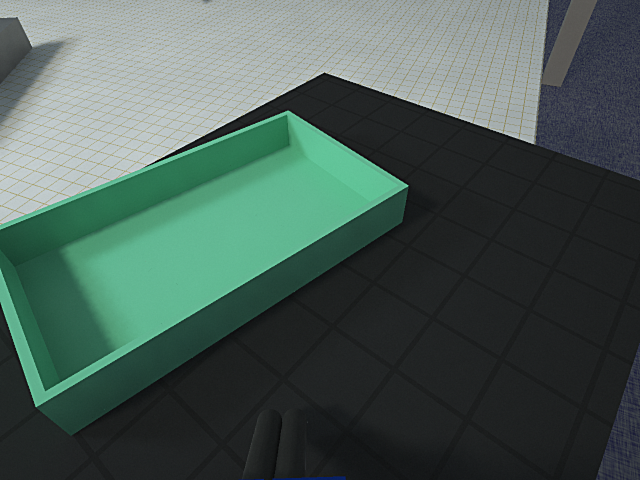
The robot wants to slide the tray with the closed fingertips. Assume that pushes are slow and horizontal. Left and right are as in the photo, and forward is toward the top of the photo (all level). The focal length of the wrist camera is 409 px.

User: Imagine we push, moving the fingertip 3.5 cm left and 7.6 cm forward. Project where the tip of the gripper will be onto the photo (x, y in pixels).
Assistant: (222, 265)

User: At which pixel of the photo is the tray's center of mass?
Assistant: (212, 234)

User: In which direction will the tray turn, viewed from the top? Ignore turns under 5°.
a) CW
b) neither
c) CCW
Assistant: b

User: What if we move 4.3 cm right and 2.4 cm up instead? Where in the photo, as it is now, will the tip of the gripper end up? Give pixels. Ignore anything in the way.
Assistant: (405, 390)

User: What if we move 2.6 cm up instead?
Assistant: (276, 388)

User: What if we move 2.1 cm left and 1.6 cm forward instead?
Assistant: (232, 378)
